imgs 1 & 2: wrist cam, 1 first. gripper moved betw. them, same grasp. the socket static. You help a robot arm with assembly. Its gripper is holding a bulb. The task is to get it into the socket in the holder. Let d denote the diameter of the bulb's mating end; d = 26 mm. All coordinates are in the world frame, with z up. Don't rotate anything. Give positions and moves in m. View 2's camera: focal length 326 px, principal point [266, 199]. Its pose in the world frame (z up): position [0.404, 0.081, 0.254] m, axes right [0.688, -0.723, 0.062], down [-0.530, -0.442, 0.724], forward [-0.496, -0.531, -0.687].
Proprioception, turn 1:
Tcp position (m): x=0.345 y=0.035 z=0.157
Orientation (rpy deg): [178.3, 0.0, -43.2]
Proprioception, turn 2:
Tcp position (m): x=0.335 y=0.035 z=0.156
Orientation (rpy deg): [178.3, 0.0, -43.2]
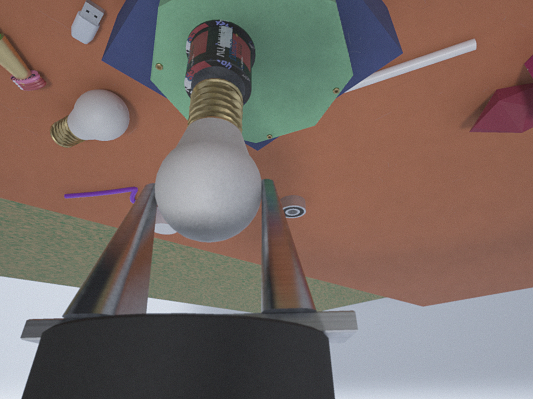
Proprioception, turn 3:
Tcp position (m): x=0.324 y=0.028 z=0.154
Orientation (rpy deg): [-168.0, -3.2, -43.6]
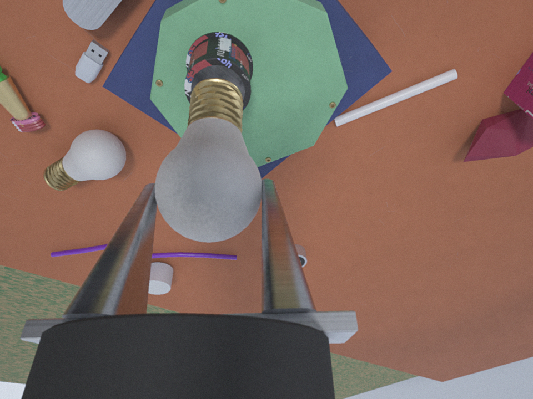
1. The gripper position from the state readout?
x=0.324 y=0.028 z=0.154
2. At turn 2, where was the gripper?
x=0.335 y=0.035 z=0.156
